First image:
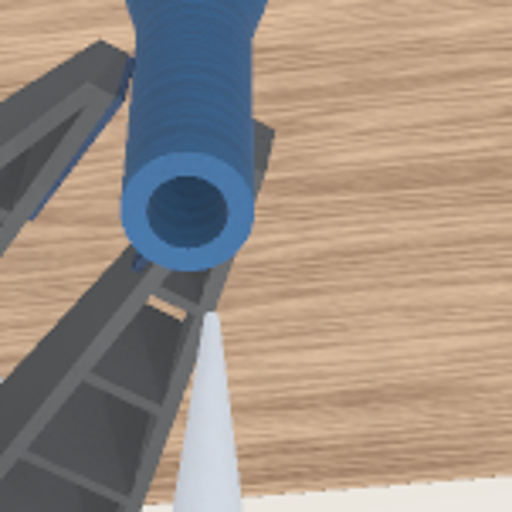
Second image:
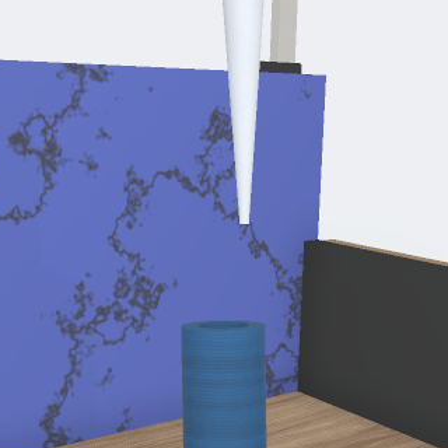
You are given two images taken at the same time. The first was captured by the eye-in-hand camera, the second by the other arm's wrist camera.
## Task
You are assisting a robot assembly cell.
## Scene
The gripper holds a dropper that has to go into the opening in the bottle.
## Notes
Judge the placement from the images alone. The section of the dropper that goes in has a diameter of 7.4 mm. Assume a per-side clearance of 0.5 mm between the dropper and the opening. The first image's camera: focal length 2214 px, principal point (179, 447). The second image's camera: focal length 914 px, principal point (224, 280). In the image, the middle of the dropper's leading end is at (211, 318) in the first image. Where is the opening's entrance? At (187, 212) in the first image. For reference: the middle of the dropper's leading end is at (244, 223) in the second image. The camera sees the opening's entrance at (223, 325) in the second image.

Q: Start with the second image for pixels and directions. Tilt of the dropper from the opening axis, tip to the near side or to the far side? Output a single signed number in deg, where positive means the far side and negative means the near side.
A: 0.9
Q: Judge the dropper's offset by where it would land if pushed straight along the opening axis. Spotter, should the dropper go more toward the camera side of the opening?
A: No
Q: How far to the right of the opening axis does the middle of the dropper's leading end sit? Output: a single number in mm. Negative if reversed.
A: 3.6
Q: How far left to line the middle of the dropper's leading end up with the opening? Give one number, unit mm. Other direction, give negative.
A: 3.6
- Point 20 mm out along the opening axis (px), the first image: (183, 313)
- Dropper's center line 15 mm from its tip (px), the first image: (209, 405)
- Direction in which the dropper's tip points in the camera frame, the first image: [0.02, -0.58, 0.82]
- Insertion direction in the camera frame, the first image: [0.02, -0.56, 0.83]
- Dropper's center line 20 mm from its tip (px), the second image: (243, 97)
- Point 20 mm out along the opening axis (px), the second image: (221, 201)
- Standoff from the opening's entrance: 16.4 mm
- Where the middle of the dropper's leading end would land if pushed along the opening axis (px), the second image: (245, 325)
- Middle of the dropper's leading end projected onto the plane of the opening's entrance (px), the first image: (213, 235)
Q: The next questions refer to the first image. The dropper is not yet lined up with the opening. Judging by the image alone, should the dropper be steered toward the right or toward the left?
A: Toward the left
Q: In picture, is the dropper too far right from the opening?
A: Yes
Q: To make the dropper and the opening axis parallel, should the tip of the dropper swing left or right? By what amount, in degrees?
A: 0.0 degrees
